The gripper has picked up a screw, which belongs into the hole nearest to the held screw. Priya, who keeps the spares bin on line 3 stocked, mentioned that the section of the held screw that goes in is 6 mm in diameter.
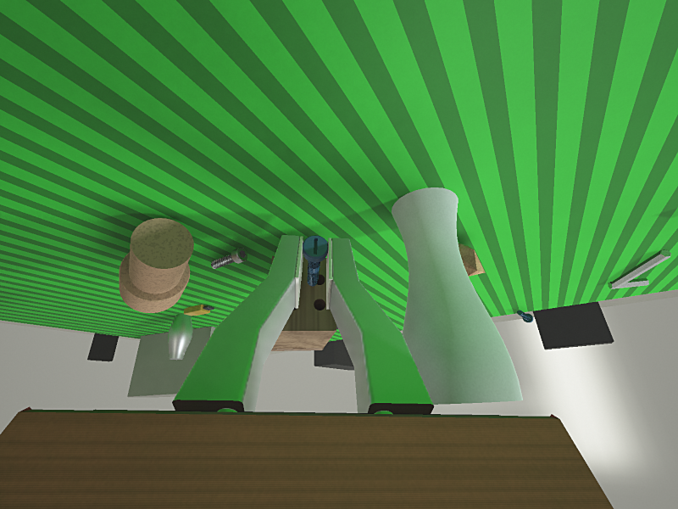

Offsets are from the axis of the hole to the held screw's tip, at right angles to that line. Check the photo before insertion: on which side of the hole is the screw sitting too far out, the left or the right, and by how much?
The left, 3.4 mm

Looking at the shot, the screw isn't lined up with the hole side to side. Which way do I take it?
Right

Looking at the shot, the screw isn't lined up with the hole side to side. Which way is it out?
Left

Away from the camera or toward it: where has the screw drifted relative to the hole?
Toward it

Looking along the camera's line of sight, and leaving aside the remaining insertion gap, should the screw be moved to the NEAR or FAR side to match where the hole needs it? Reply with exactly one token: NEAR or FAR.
FAR

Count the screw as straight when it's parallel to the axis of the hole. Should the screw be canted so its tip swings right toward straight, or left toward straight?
Left
